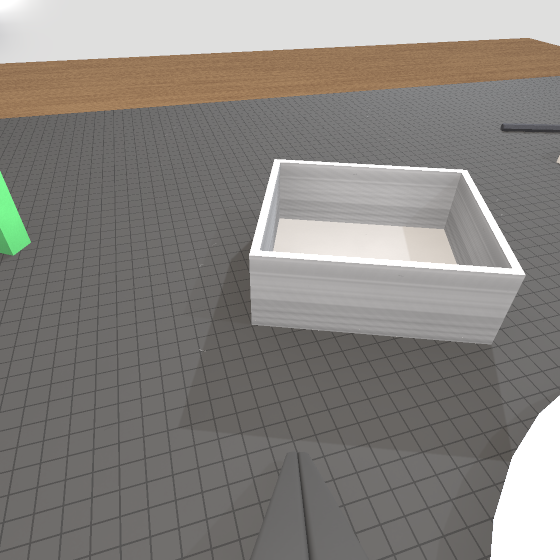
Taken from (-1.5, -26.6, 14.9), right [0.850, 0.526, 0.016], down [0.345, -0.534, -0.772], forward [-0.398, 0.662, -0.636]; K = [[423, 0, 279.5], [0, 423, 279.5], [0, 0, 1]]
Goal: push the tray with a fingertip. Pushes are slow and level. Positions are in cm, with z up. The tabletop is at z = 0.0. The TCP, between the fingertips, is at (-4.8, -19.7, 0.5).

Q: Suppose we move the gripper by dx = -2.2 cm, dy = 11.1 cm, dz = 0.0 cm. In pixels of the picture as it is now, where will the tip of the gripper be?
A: (363, 272)

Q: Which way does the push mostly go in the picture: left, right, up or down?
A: up

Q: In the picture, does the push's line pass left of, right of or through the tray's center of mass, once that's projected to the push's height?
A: Through it

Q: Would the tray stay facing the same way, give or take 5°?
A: Yes
